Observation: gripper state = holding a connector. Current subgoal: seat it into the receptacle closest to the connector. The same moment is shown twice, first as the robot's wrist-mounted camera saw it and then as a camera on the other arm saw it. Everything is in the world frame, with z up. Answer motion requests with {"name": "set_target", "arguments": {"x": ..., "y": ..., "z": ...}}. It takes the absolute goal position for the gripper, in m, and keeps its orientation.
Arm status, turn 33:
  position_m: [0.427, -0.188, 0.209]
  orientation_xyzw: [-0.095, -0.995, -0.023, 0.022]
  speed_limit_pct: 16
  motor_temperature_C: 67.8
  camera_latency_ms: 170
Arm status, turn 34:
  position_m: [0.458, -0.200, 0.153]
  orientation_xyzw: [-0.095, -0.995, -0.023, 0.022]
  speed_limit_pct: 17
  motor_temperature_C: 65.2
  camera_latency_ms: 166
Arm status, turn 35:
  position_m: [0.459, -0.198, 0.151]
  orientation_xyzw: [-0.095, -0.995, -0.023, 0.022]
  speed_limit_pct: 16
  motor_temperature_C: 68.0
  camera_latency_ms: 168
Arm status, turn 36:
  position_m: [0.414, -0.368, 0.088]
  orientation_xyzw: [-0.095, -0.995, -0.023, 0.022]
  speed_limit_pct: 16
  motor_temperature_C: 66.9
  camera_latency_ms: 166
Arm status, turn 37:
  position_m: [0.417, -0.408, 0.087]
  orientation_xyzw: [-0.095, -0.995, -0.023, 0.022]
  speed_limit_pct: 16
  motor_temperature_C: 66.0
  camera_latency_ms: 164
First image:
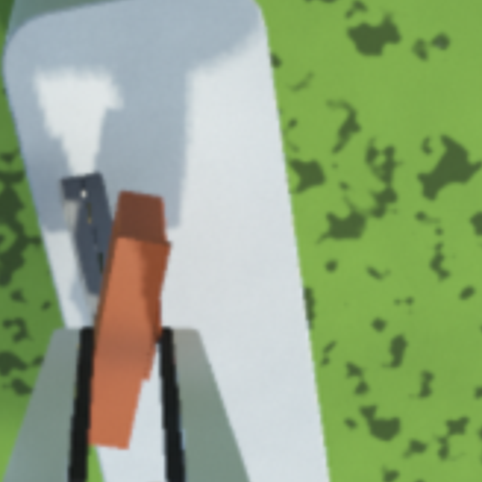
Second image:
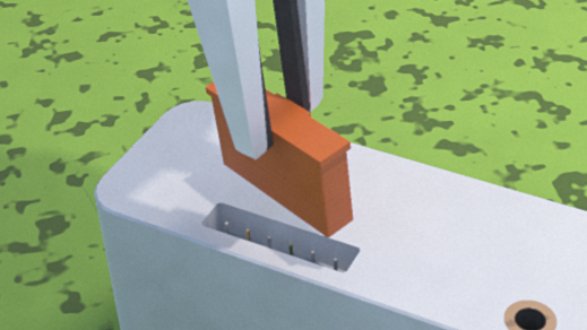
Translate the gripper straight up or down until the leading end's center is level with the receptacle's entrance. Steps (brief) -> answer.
Now at [0.417, -0.408, 0.087]
Move by [0.000, 0.000, -0.011]
x: 0.417 + 0.000 = 0.417
y: -0.408 + 0.000 = -0.408
z: 0.087 - 0.011 = 0.076
So: {"name": "set_target", "arguments": {"x": 0.417, "y": -0.408, "z": 0.076}}

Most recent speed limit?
16%
